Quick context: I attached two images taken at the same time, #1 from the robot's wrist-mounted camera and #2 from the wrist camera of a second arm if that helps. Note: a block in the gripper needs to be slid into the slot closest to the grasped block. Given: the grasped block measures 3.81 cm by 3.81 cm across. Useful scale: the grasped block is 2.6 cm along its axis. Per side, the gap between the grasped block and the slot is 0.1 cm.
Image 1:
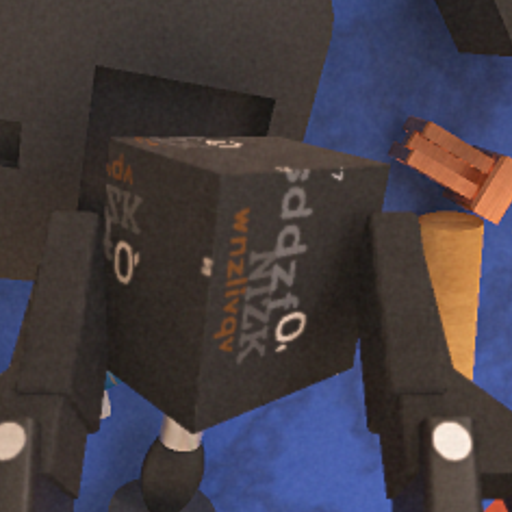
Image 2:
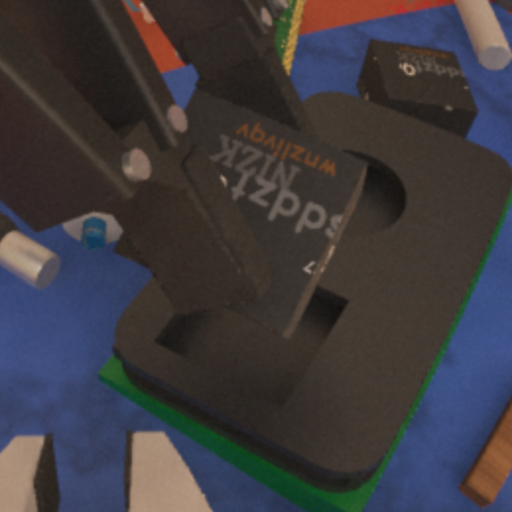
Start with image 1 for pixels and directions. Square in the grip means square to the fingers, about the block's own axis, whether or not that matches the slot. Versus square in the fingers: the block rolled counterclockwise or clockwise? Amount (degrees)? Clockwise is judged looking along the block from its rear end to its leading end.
Clockwise, 10 degrees
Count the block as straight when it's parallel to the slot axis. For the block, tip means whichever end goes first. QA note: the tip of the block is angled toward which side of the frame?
Left
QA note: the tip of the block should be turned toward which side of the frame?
Right
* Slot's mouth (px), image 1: [173, 168]
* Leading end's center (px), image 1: [193, 241]
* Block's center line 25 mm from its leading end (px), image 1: [294, 287]
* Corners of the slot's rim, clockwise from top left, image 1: [95, 65], [276, 99], [237, 254], [73, 236]
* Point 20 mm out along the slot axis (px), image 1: [182, 202]
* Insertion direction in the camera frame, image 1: [-0.20, -0.45, 0.87]
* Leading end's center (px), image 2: [252, 229]
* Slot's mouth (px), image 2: [253, 320]
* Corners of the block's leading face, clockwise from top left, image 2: [215, 128], [361, 193], [289, 339], [145, 267]
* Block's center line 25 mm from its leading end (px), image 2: [238, 206]
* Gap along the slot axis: 36.7 mm
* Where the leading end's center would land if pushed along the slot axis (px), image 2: [251, 319]
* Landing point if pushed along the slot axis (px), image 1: [173, 170]
